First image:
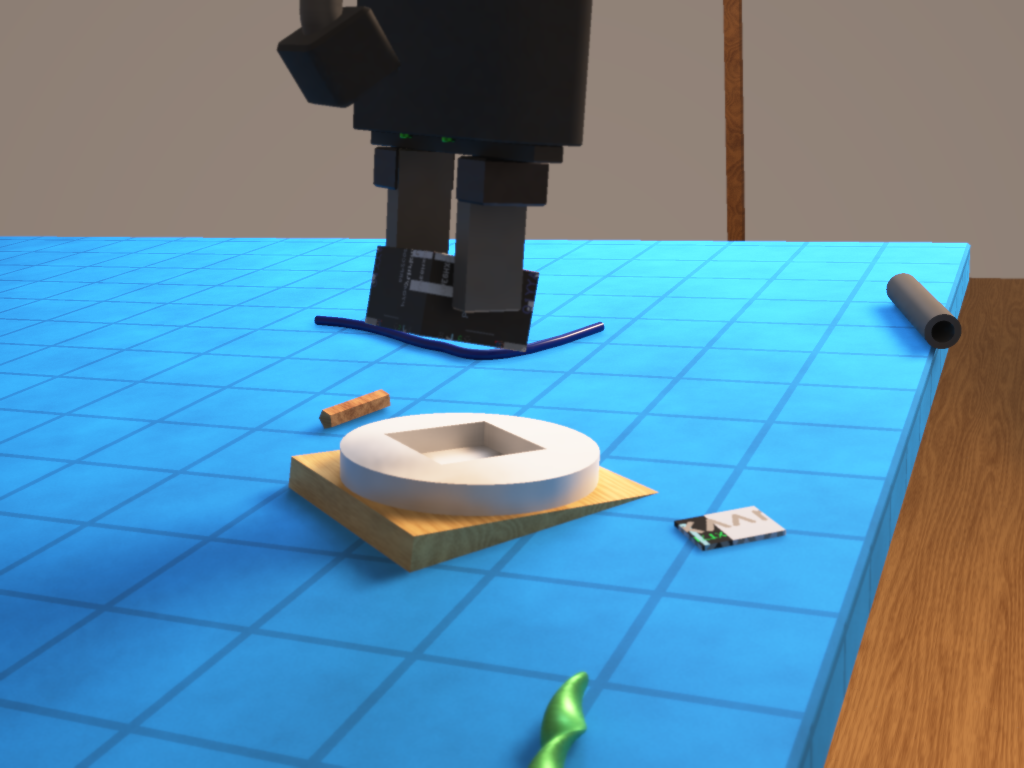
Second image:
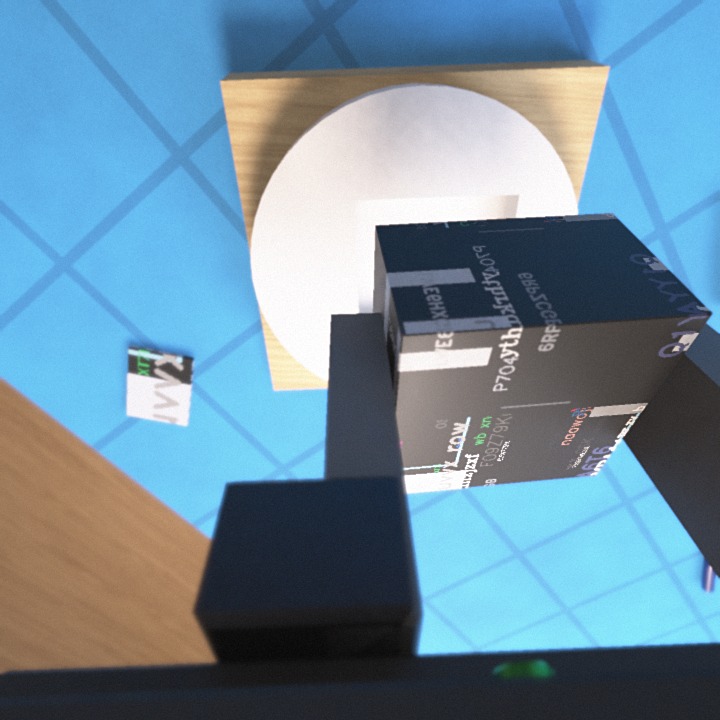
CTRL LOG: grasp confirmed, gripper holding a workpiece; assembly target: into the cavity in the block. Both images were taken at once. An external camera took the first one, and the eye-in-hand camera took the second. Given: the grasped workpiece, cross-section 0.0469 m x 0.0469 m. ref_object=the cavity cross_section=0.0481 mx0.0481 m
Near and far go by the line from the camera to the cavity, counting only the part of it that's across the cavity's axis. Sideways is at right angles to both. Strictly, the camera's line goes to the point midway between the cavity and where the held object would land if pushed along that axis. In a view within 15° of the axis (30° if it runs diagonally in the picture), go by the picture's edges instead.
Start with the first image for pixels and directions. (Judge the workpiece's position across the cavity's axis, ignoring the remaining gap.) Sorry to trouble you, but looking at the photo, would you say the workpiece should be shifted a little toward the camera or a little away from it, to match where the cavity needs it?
away

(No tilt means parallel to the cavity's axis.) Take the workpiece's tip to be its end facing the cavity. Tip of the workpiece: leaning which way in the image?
Left

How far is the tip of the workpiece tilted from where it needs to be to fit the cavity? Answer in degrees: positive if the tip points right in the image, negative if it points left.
-8.3°

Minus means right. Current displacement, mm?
9.0 mm

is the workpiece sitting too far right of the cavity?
no

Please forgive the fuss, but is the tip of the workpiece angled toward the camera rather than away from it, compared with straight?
Yes
